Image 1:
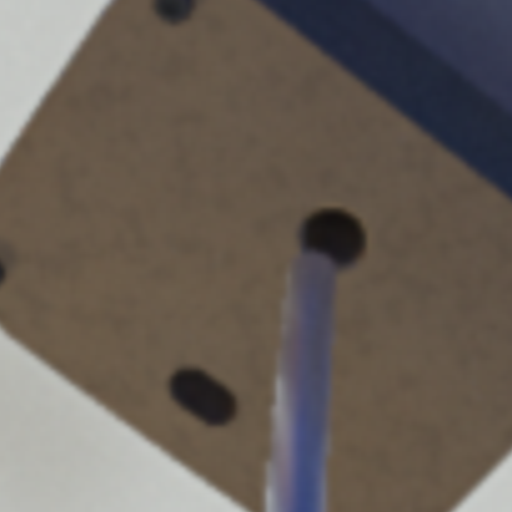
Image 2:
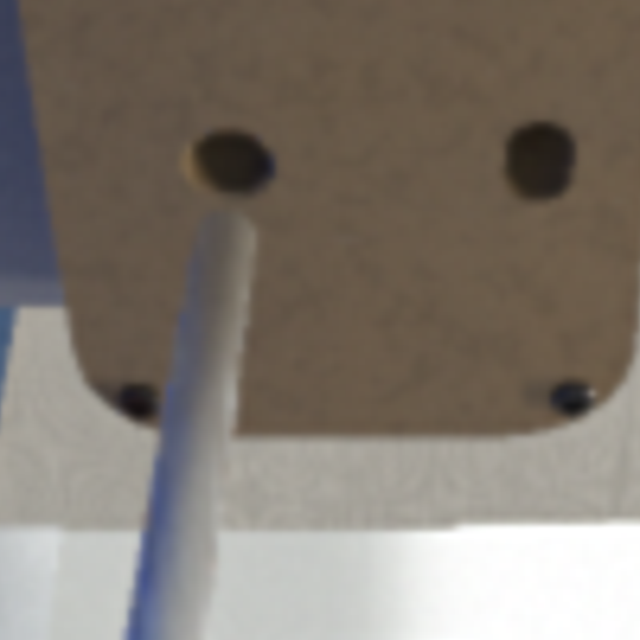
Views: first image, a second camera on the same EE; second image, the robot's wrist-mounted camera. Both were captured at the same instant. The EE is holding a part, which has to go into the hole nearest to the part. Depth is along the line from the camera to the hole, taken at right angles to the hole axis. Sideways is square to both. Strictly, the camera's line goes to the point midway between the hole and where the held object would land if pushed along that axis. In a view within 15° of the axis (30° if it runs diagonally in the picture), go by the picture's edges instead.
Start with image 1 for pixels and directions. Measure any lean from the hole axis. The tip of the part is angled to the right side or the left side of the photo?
It is angled to the left side.
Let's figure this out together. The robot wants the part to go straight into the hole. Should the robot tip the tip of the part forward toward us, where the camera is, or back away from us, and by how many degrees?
Back away from us, 2.6 degrees.
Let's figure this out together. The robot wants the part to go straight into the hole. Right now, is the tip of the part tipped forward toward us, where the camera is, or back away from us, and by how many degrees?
Forward toward us, 2.6 degrees.
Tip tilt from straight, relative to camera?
2.6° toward the camera.
